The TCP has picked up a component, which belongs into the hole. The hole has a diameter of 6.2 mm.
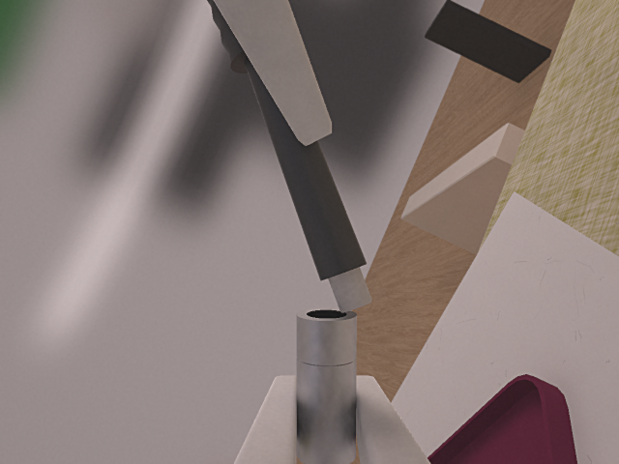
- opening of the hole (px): [326, 314]
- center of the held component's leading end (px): [356, 307]
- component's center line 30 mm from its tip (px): [294, 139]
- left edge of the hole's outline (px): [307, 313]
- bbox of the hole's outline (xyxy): [308, 310, 345, 318]
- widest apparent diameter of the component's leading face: 34 px
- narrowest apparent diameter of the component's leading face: 3 px
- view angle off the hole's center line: 77°
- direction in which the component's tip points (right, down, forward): [0.35, 0.93, -0.08]
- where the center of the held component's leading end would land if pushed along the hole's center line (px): [356, 314]
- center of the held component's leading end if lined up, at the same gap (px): [326, 307]
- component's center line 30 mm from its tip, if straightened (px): [358, 123]
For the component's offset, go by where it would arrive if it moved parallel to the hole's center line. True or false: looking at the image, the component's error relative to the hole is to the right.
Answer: True
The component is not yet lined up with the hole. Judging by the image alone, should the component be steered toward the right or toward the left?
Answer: Toward the left
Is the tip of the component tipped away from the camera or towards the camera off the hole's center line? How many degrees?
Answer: towards, 8°
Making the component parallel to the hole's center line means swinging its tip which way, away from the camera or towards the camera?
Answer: away
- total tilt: 22°
